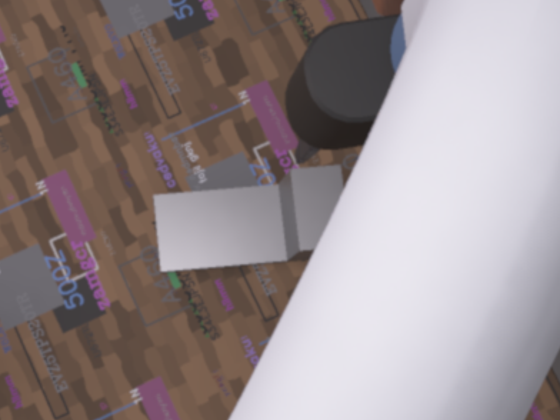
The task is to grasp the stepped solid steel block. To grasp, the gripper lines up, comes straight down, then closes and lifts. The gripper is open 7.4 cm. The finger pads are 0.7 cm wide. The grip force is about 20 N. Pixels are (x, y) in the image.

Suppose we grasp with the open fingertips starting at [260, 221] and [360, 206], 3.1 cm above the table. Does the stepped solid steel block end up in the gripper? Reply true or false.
true
